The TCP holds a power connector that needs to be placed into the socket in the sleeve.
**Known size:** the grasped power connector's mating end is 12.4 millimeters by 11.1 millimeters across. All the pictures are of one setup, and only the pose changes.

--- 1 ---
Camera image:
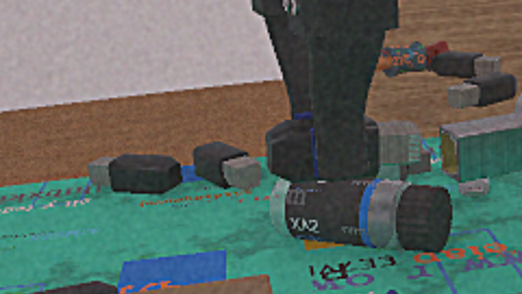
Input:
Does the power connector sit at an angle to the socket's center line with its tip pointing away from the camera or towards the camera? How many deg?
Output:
1.5° towards
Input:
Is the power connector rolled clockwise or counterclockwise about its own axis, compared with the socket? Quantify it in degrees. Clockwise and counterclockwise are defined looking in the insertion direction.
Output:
1.6° counterclockwise
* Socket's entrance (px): [449, 154]

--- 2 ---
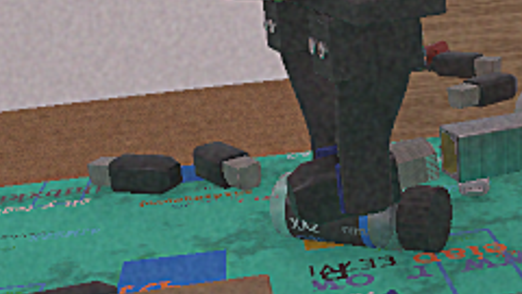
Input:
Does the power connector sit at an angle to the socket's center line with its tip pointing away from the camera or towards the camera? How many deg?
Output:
2.4° towards
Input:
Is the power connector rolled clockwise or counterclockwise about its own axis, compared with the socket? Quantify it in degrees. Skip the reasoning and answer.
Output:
3.6° clockwise
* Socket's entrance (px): [449, 154]

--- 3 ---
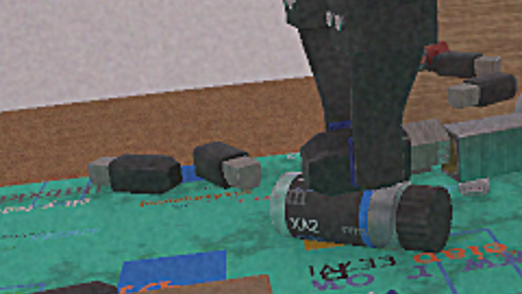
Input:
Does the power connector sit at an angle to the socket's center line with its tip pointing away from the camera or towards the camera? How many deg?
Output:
1.5° towards
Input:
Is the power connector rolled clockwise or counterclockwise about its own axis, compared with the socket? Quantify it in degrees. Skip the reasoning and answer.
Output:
14.3° clockwise
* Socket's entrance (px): [449, 154]
